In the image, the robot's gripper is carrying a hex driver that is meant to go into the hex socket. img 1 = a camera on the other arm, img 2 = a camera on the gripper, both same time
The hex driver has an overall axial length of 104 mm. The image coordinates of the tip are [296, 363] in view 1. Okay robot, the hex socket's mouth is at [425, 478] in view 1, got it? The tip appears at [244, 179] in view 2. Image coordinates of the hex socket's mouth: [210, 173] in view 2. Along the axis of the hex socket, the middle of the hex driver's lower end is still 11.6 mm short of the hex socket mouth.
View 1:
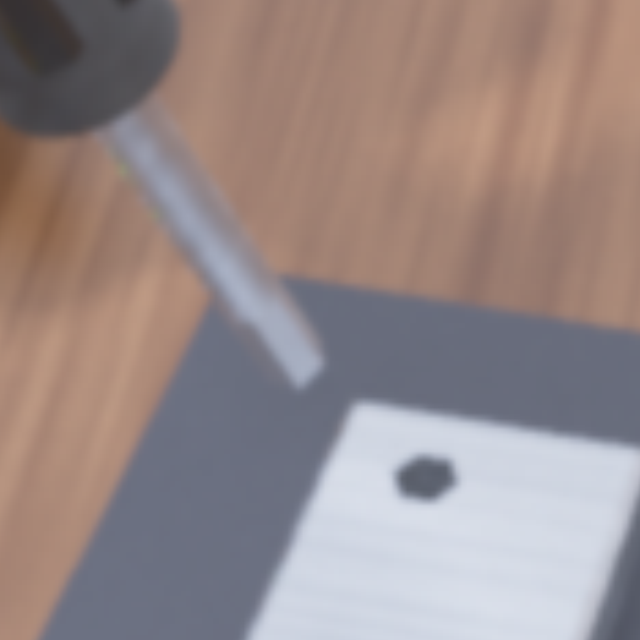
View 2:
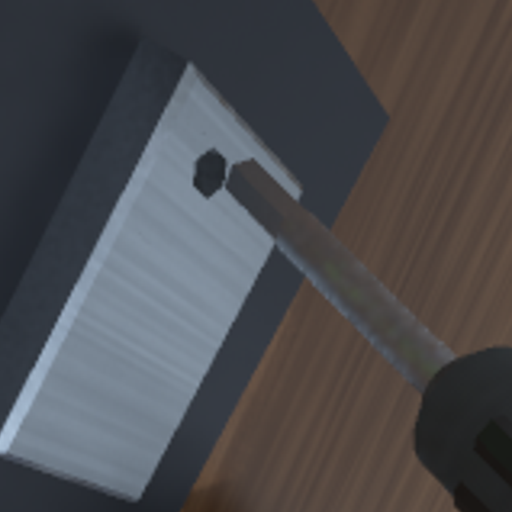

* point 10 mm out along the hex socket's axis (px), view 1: [413, 392]
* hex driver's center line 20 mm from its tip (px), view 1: [196, 218]
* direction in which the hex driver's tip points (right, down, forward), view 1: [0.28, 0.50, 0.82]
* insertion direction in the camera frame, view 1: [0.06, 0.68, 0.73]
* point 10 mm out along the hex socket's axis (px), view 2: [278, 211]
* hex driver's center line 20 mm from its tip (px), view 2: [354, 290]
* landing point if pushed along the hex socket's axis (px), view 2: [159, 131]
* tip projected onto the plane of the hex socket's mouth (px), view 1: [314, 464]
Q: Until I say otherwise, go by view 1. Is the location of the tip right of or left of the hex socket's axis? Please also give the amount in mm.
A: 9 mm left
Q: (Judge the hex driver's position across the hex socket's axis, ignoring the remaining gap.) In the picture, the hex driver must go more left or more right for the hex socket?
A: More right
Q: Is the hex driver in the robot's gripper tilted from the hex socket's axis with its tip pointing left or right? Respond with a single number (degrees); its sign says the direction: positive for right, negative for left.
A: 15
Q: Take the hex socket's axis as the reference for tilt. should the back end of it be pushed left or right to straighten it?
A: right
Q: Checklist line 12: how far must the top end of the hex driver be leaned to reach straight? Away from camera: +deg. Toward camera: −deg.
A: 9°
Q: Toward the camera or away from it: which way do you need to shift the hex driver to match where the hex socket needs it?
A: Toward
